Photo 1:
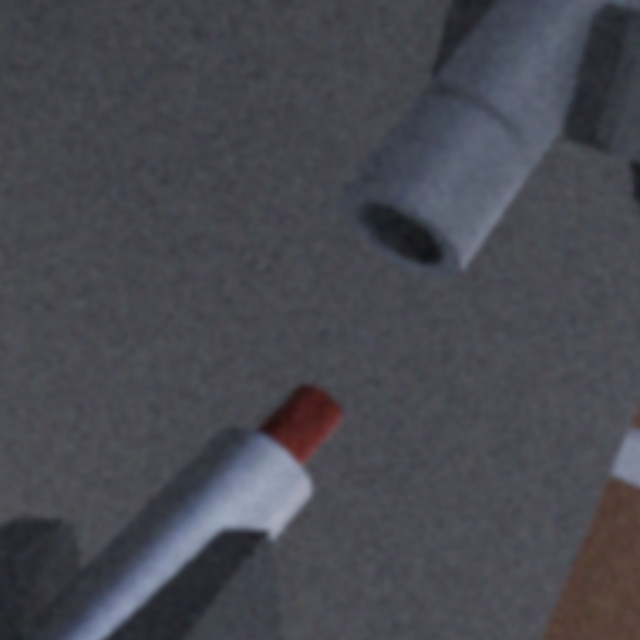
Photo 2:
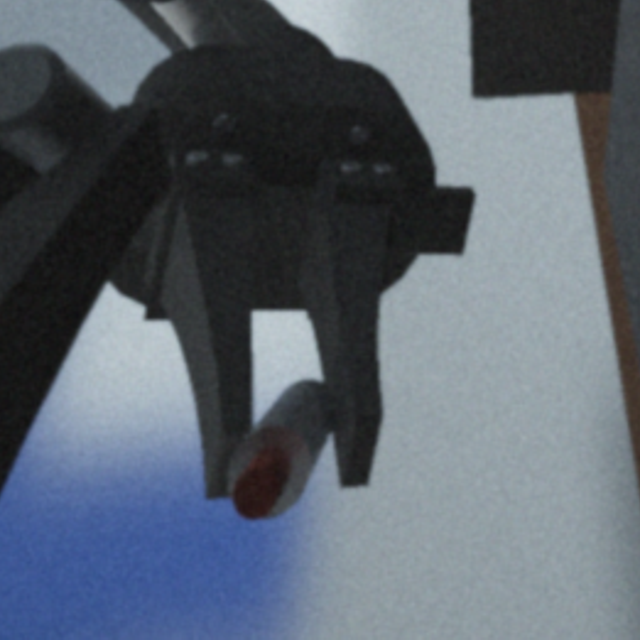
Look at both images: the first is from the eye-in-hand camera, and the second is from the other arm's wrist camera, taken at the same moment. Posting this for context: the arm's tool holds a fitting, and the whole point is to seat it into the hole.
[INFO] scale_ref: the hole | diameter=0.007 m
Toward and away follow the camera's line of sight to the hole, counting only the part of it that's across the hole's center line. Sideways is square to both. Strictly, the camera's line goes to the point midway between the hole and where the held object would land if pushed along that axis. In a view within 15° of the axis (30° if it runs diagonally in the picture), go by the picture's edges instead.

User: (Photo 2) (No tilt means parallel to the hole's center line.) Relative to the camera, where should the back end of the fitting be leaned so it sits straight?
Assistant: Toward the camera
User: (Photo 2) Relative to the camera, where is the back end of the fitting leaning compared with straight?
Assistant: Away from the camera
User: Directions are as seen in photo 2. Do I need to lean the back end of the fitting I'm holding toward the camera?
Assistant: Yes.
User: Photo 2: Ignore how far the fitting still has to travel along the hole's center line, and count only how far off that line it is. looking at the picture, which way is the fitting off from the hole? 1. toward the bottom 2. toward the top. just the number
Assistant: 1
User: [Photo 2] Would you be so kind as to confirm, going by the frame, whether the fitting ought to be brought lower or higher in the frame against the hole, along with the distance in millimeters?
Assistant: Higher, 28.4 mm
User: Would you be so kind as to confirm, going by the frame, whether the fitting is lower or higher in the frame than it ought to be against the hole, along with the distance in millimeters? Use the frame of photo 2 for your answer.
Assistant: Lower, 28.4 mm
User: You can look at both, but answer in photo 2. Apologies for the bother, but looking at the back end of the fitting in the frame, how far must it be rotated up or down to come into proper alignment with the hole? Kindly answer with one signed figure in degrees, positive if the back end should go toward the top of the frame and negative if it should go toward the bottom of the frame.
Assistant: -12°
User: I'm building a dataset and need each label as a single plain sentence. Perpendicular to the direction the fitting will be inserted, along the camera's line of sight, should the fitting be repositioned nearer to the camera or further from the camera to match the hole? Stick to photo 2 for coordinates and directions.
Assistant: It should be repositioned further from the camera.
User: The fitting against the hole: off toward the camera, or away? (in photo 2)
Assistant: toward the camera
